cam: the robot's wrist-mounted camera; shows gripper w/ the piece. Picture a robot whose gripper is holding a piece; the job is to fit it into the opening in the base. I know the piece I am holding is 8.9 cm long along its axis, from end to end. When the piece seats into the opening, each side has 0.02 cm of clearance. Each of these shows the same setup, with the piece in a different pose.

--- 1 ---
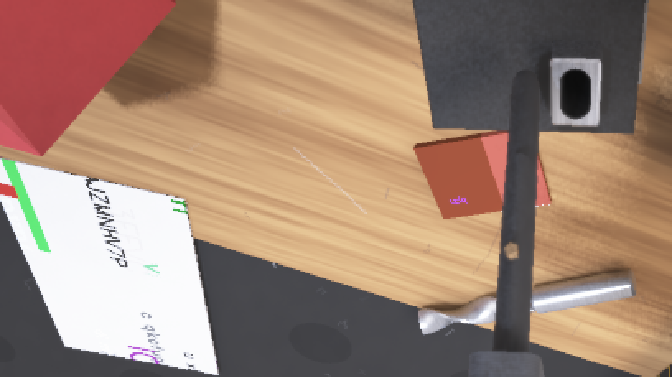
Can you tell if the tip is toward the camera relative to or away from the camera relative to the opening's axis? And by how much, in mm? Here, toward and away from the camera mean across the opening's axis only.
2.3 mm toward
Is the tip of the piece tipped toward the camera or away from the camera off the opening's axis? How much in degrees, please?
22° toward
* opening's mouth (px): [575, 94]

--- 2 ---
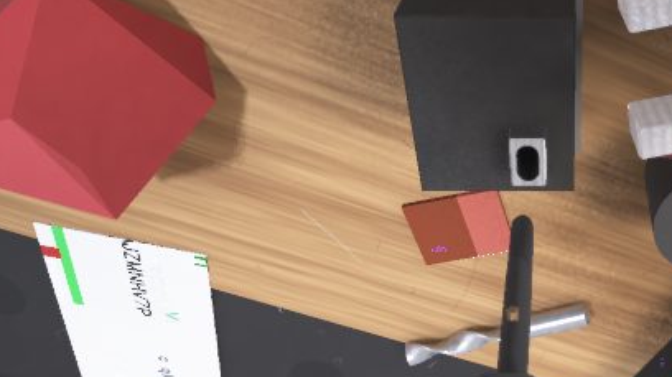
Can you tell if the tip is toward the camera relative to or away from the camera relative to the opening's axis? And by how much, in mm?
0.0 mm
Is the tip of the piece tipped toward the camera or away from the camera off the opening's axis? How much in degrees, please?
0°
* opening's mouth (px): [527, 163]

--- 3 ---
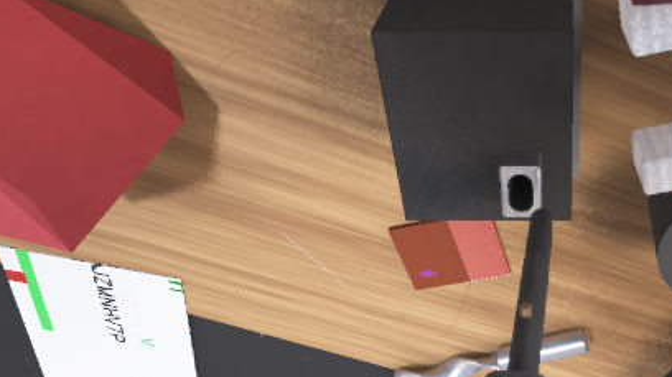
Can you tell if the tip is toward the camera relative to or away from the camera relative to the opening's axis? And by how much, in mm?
0.7 mm away
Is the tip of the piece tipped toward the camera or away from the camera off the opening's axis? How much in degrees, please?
2° toward
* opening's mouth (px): [520, 193]

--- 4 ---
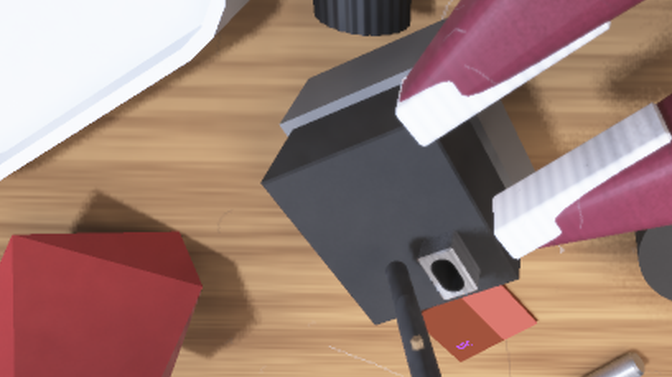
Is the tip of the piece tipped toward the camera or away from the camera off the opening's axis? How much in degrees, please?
12° away
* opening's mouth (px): [447, 275]

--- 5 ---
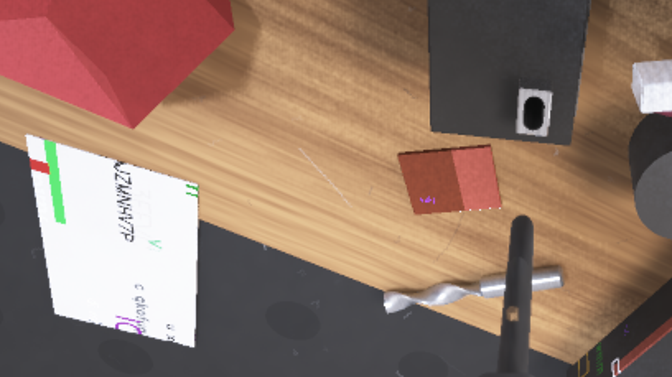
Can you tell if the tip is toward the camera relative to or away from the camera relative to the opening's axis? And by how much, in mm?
1.3 mm away
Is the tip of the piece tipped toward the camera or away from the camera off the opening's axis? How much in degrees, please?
0°
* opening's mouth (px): [533, 113]

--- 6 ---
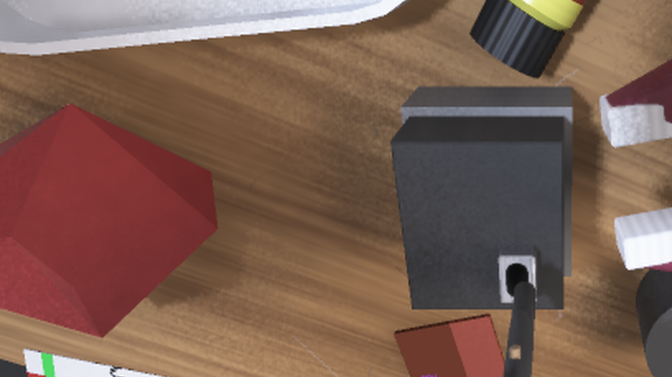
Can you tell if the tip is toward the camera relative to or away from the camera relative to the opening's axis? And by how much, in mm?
2.3 mm toward
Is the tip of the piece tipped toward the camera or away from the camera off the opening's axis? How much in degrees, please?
0°
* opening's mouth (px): [517, 280]

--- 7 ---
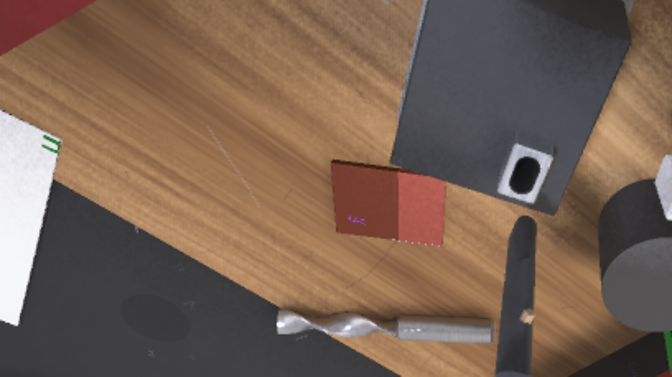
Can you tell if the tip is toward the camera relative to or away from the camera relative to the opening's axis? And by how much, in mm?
6.4 mm away
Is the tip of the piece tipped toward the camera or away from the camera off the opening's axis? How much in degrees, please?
0°
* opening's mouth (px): [524, 175]

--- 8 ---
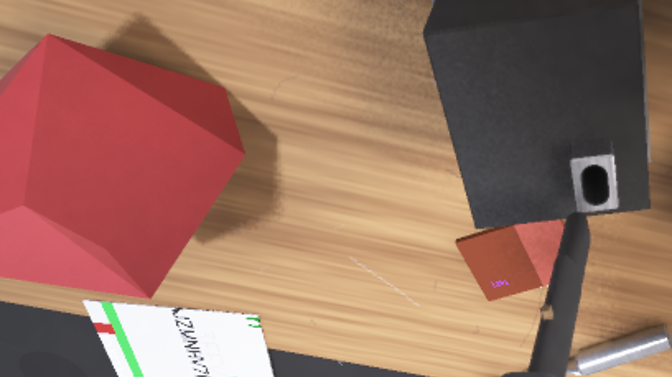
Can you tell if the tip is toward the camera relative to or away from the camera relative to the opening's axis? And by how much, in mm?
7.8 mm away
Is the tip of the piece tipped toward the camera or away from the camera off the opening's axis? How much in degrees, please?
1° toward
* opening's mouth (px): [595, 185]
